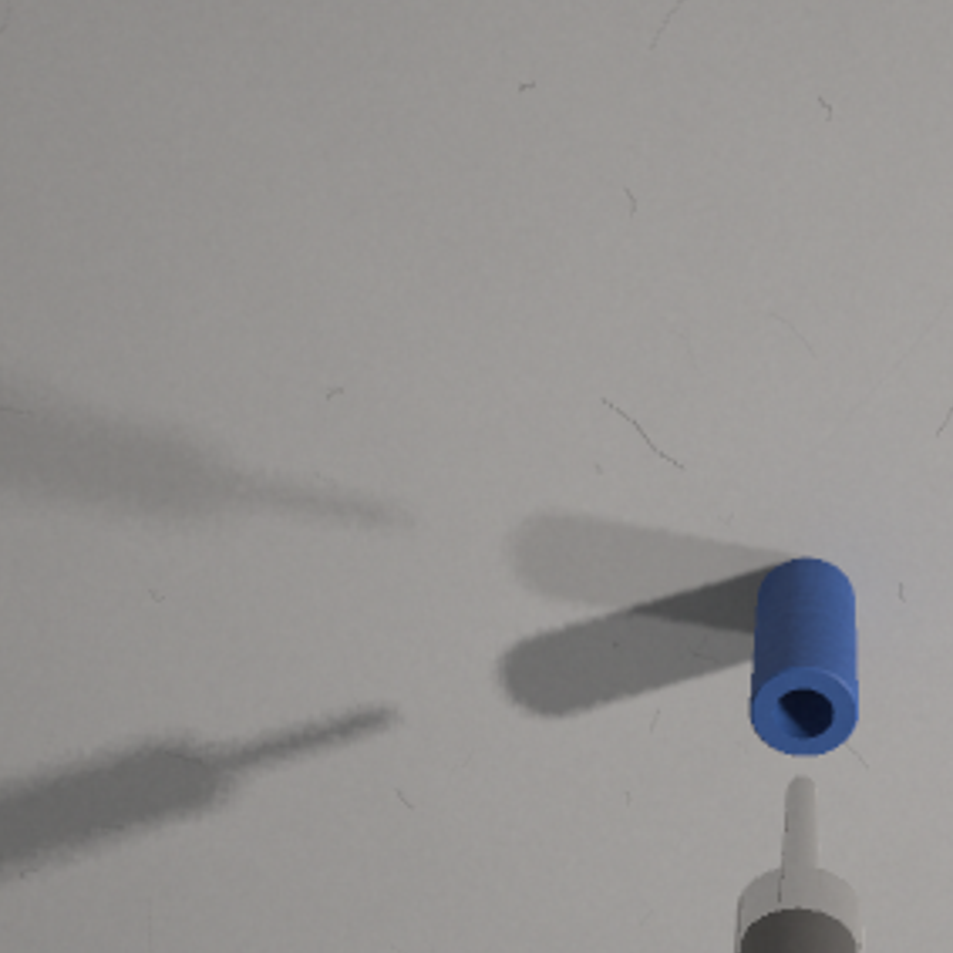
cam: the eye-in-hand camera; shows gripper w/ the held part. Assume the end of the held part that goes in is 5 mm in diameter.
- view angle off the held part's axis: 37.4 degrees
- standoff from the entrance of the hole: 19.7 mm
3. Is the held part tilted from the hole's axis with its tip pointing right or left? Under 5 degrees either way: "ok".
ok
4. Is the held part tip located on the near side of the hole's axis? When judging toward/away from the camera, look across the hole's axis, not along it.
yes
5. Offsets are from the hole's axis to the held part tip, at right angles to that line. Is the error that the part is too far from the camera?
No
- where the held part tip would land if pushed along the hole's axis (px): (804, 703)
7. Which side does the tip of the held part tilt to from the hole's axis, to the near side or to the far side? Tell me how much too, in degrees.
0.0 degrees
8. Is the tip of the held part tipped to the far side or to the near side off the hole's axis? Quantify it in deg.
0.0 degrees
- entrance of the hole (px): (803, 714)
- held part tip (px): (802, 788)
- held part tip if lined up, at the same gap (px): (802, 799)
